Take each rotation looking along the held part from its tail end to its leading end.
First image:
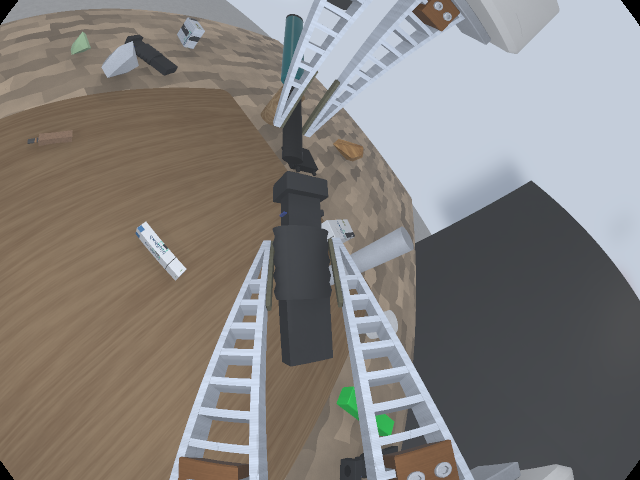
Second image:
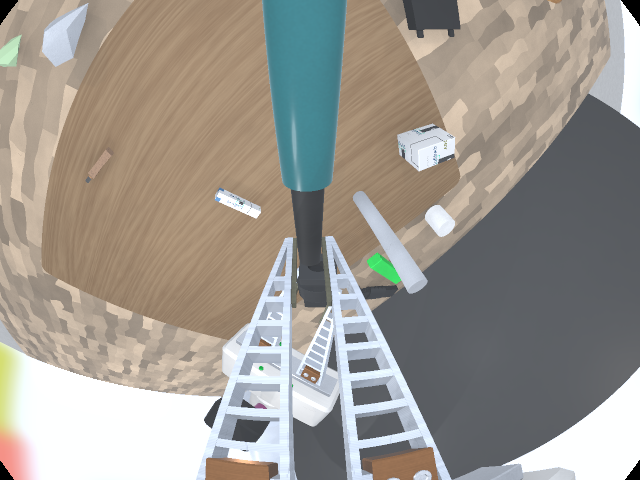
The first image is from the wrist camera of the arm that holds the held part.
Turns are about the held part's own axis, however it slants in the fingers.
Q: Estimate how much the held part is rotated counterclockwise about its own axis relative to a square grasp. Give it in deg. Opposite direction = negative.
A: -28.9
